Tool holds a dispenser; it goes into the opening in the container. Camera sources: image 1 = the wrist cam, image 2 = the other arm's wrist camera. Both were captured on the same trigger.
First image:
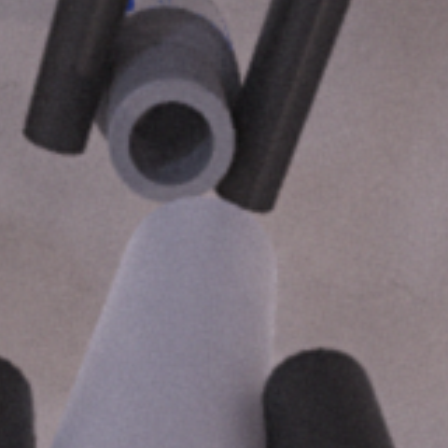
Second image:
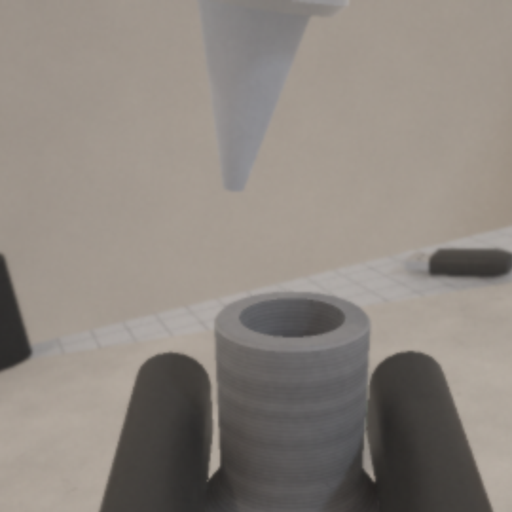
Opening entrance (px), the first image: (171, 144)
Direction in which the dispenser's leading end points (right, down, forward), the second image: [-0.14, 0.85, 0.51]
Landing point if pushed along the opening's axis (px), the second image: (236, 302)
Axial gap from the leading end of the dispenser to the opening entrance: 12 mm
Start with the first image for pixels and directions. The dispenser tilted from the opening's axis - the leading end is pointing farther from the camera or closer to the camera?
Farther
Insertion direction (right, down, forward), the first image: [-0.02, -0.53, 0.85]
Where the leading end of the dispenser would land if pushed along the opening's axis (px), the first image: (204, 187)
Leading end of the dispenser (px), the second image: (233, 188)
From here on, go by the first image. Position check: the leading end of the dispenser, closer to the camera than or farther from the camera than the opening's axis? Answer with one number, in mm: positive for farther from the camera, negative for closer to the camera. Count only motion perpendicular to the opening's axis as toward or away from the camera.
6
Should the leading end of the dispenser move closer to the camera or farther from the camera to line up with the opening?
Closer
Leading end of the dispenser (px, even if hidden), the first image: (210, 222)
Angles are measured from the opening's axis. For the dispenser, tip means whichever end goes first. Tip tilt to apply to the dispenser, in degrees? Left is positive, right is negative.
+7°
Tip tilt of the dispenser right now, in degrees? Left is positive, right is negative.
-7°
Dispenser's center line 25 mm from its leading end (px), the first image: (193, 299)
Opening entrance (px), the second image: (292, 316)
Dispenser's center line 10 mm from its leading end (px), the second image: (246, 77)
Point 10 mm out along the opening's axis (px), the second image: (293, 215)
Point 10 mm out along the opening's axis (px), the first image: (174, 171)
